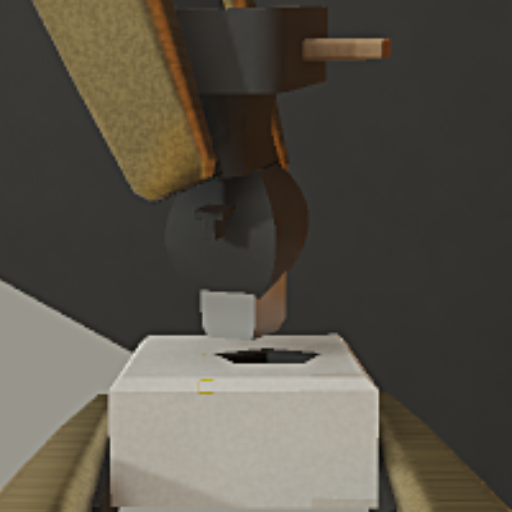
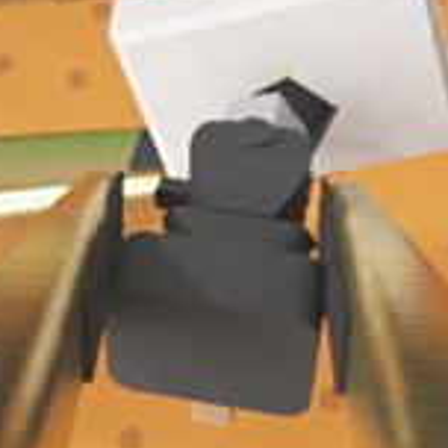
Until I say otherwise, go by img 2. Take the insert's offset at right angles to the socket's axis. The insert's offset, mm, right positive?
-3 mm
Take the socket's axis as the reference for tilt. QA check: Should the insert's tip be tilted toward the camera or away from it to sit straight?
The tip should be tilted 2° away from the camera.
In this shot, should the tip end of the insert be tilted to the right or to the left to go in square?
It should be tilted to the left.
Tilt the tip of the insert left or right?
Left
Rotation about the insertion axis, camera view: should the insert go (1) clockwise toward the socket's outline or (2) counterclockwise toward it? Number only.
2
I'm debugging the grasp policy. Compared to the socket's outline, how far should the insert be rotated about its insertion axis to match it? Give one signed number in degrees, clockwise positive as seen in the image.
-18°
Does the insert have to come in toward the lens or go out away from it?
out
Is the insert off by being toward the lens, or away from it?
Toward the lens, 3 mm.
